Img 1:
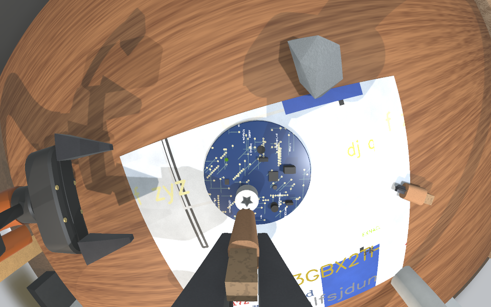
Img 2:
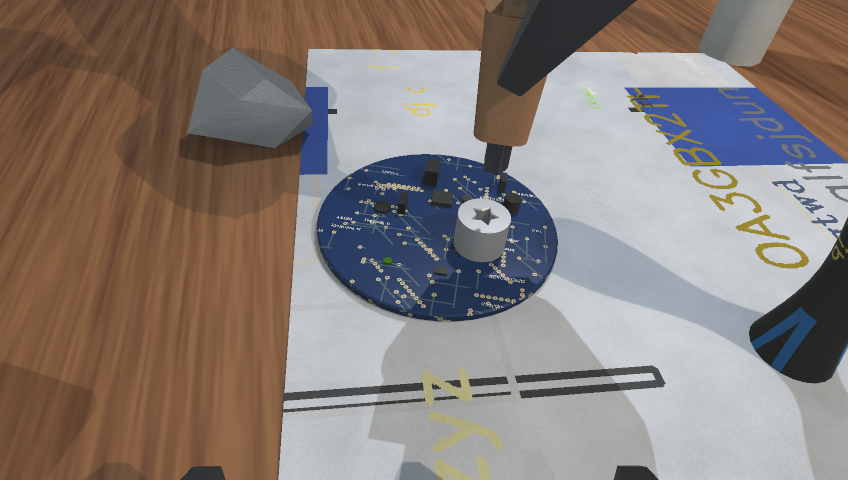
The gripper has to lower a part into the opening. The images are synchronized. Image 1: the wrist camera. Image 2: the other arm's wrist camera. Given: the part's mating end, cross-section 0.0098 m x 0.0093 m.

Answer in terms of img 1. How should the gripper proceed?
It's lined up and straight, so guide it straight in.
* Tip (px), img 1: (246, 211)
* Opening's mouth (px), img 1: (246, 201)
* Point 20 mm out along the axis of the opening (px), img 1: (246, 210)
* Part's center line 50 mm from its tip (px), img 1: (244, 247)
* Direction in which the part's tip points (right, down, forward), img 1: [0.03, -0.15, 0.99]
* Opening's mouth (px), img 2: (484, 215)
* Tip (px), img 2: (493, 169)
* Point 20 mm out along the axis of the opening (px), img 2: (492, 176)
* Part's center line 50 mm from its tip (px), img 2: (518, 41)
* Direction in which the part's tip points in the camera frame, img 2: [-0.06, 0.73, 0.68]
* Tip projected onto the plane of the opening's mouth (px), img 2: (484, 215)
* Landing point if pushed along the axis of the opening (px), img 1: (246, 201)
